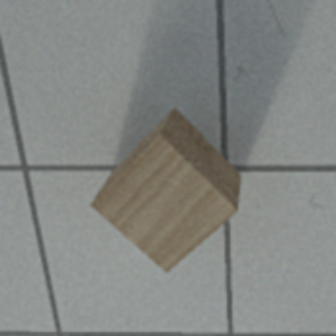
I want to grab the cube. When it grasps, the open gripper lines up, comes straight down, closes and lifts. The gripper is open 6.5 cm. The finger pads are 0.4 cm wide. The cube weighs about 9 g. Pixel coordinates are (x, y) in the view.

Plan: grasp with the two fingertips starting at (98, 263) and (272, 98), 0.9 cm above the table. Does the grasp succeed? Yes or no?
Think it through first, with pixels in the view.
Way in: clear.
The fingers overlap it by 1.5 cm from their tips.
Width at the pads: 2.4 cm
Once gripped, the pads press on it head-on.
Weight: about 9 g
Center of mass: (170, 189), 0.2 cm horizontally from the middle of where it's gripped
The pads can hold that.
Answer: Yes
